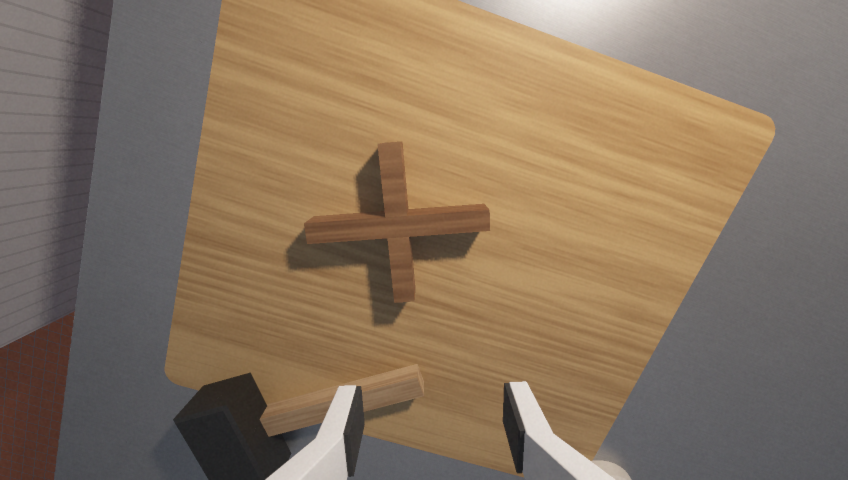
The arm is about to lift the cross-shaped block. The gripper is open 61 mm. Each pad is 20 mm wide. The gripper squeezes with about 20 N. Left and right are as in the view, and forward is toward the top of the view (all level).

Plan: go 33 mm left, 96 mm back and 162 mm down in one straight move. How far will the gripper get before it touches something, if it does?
All the way
